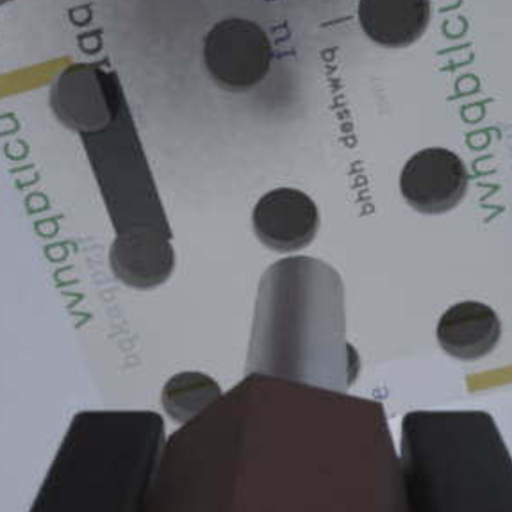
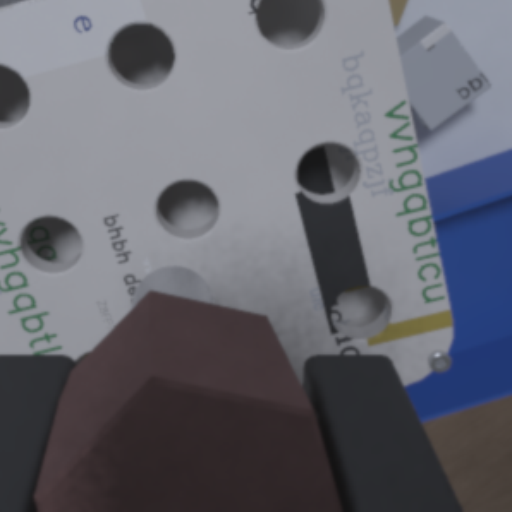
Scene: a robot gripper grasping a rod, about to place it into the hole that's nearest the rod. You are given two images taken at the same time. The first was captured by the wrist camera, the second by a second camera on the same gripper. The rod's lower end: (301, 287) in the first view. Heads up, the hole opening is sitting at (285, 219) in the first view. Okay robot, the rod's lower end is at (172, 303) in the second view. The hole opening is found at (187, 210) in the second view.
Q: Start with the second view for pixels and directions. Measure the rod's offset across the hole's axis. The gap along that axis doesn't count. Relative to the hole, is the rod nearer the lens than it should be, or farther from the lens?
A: Farther

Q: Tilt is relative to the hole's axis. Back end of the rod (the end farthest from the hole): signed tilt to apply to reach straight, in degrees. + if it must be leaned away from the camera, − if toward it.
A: 11.3°
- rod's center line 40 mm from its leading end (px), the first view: (287, 487)
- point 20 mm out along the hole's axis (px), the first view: (285, 254)
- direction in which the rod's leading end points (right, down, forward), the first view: [0.07, -0.44, 0.89]
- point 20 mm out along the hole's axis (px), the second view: (187, 248)
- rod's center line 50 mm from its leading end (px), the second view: (190, 462)
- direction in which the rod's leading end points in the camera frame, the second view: [-0.07, -0.07, 1.00]
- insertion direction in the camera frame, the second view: [0.00, -0.26, 0.96]
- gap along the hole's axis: 38.9 mm
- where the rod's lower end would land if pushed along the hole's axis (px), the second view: (176, 217)
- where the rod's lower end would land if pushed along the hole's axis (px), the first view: (297, 212)
